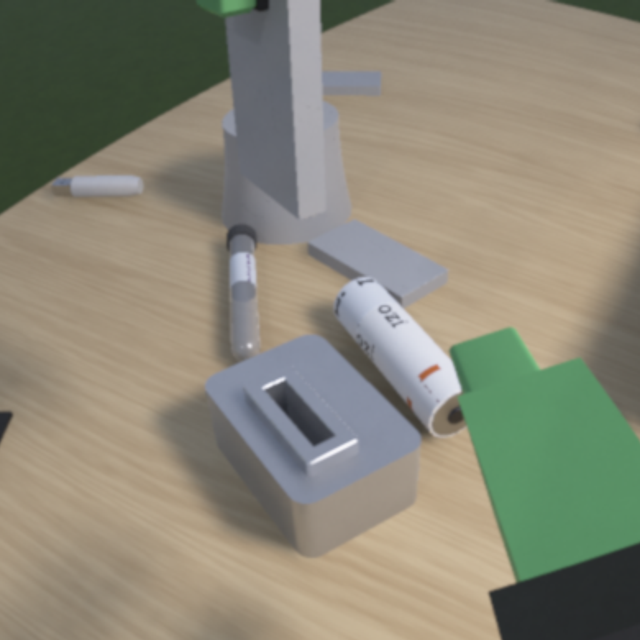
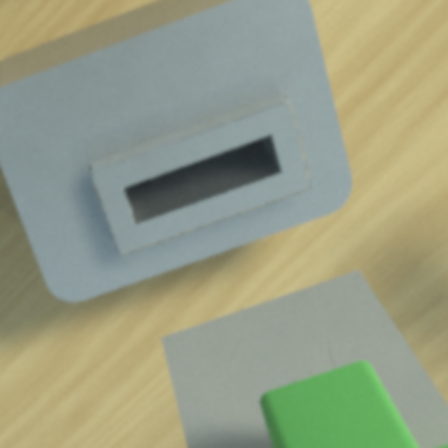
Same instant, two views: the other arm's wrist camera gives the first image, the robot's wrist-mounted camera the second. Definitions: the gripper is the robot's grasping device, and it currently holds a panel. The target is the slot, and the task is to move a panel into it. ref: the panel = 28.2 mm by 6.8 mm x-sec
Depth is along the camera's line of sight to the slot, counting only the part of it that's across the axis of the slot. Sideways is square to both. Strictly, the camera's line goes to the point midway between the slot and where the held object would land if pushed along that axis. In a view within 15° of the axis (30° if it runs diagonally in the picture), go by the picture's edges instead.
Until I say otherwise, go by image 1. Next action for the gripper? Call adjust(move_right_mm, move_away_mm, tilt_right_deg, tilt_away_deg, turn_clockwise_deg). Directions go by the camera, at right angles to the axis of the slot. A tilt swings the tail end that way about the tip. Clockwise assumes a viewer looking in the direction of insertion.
adjust(-0.1, 0.1, 0, 0, 0)
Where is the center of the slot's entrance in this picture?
(298, 410)
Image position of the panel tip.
(280, 191)
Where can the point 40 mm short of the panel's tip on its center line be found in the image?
(270, 27)
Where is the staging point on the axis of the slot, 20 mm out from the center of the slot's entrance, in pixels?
(293, 359)
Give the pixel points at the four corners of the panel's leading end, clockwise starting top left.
(240, 173), (264, 166), (326, 211), (299, 220)
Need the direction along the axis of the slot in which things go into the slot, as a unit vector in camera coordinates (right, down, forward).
[0.00, 0.64, 0.76]
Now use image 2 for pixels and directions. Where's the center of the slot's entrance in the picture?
(202, 180)
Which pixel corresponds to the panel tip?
(264, 325)
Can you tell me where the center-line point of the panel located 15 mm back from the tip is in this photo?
(283, 369)
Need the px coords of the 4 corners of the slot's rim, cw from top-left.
(123, 188), (271, 135), (281, 173), (135, 225)
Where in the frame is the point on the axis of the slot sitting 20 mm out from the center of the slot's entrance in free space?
(216, 213)
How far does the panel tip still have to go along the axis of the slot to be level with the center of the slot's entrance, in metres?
0.072 m
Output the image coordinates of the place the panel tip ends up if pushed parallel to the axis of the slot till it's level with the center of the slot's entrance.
(203, 180)
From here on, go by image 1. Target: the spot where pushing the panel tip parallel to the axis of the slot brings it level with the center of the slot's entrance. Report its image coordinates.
(298, 411)
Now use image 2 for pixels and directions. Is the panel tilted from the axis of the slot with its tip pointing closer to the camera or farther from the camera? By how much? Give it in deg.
farther, 0.1°
